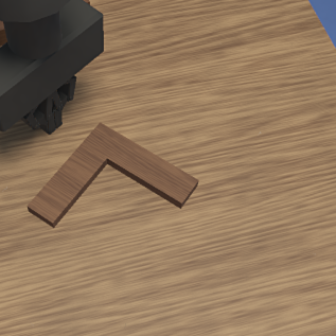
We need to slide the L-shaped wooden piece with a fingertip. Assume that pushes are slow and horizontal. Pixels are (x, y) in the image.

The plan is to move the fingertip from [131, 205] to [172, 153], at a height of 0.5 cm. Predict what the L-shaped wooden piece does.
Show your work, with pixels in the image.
In the image, it goes mostly up.
The center of mass is at [109, 172].
The push's line passes right of the center of mass.
Pushing up, right of the center of mass, turns it counterclockwise.
Answer: It slides, and turns counterclockwise by about 40° (seen from above).
